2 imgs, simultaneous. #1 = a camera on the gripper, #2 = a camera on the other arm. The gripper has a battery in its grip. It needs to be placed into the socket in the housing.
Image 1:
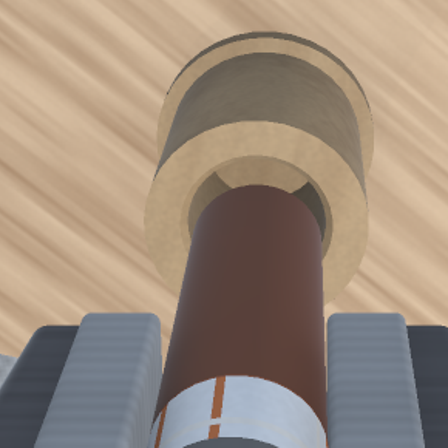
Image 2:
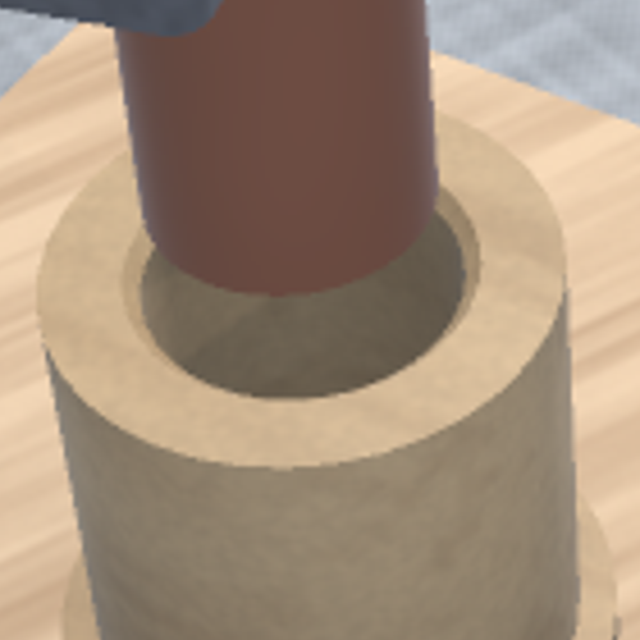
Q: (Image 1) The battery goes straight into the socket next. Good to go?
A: Yes. It's lined up and straight, so guide it straight in.
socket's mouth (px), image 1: (256, 226)
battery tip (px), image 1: (257, 242)
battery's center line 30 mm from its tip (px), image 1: (241, 413)
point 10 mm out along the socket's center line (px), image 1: (251, 269)
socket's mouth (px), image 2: (301, 268)
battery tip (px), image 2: (290, 196)
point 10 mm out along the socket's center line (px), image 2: (284, 116)
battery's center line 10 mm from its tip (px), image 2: (272, 37)
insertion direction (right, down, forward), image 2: [0.04, 0.76, 0.65]
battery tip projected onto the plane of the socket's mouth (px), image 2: (298, 262)
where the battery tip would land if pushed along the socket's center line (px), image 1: (259, 223)
